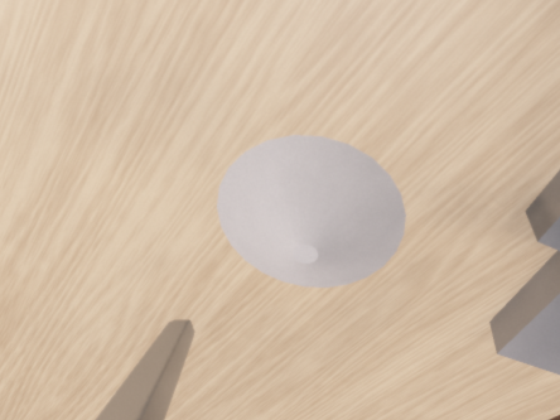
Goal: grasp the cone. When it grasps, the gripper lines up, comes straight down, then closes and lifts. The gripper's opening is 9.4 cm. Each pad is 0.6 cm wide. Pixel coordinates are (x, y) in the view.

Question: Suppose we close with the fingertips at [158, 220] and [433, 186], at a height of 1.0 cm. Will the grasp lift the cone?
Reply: No.
